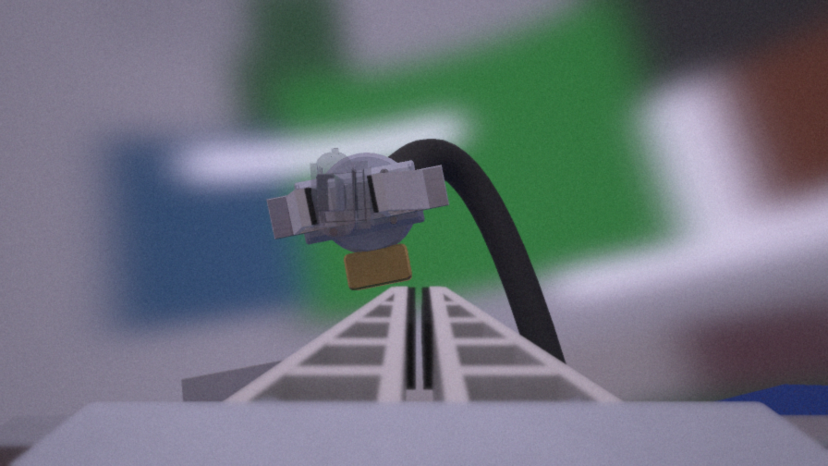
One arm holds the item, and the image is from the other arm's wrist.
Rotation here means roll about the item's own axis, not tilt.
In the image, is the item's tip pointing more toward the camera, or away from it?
Toward
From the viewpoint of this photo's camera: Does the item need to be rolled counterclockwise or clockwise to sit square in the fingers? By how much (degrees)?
Counterclockwise, 8.4 deg
